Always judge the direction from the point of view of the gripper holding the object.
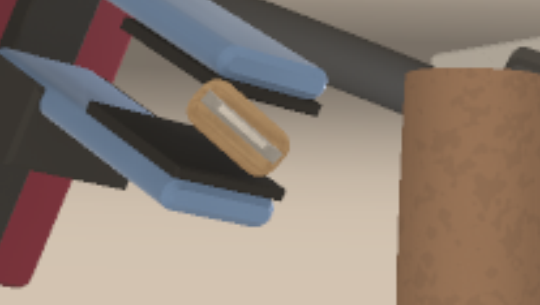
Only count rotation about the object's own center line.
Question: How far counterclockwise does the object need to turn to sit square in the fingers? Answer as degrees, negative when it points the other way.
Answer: -20
